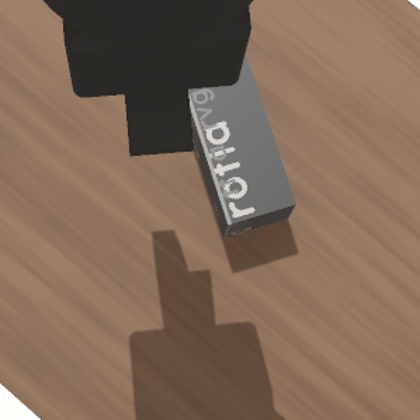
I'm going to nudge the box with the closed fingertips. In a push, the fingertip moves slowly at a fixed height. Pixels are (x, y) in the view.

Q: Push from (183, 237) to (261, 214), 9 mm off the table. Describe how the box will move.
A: It slides, and turns counterclockwise by about 30° (seen from above).
